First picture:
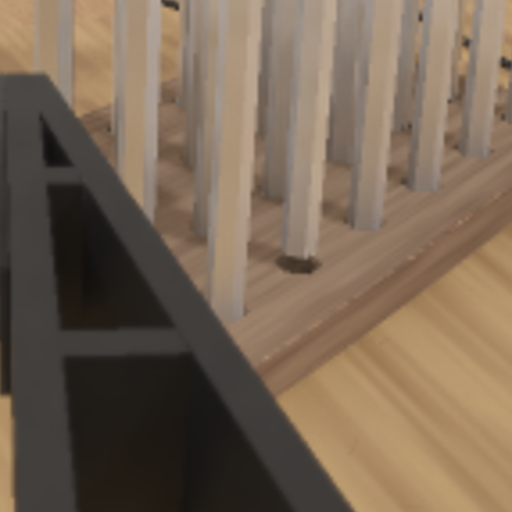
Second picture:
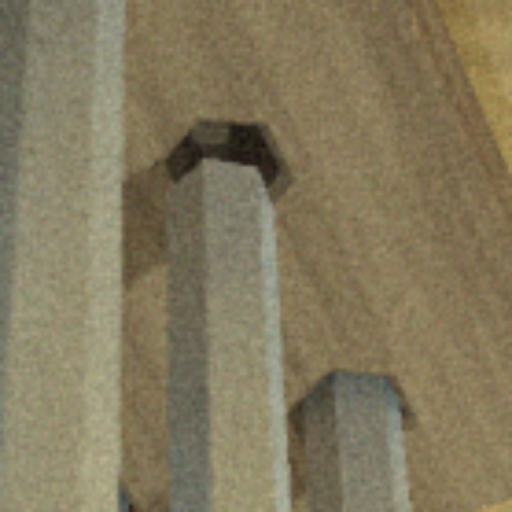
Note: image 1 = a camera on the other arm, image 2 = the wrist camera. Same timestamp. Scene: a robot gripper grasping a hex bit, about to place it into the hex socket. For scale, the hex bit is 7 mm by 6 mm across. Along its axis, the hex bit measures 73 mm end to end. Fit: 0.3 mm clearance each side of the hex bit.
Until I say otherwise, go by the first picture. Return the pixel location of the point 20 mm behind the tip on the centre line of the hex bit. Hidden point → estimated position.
(306, 155)

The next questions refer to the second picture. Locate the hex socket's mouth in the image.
(222, 174)

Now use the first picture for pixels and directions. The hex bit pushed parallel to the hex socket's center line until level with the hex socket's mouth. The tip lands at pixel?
(297, 262)

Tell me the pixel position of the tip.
(298, 251)

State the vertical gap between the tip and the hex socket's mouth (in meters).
0.0024 m

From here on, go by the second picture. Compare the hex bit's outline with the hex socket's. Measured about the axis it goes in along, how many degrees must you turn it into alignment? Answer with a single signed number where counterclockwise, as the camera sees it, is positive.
+6.1 degrees

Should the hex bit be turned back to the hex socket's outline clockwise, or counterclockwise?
counterclockwise

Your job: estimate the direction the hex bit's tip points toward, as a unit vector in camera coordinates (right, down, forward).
[0.00, -0.73, 0.69]

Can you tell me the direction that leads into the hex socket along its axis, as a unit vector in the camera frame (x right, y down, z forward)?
[0.00, -0.73, 0.69]

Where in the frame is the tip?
(220, 198)

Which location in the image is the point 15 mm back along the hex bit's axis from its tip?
(225, 348)

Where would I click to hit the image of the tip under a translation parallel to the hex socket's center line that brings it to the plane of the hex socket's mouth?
(219, 175)

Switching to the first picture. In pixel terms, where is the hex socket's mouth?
(298, 262)

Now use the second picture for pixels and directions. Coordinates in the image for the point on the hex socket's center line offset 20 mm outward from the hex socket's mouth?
(229, 374)

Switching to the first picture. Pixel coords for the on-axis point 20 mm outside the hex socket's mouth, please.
(306, 167)
